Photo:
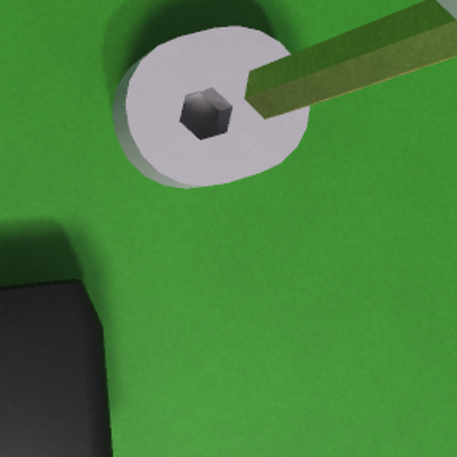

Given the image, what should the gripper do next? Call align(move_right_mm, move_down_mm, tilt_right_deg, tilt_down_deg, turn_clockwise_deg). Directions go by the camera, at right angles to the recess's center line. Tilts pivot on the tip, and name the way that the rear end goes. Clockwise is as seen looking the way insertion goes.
align(-2.4, 0.9, -13, 6, 0)
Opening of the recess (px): (206, 113)
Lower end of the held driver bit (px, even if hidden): (267, 92)
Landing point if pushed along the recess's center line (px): (225, 107)
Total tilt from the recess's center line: 14°
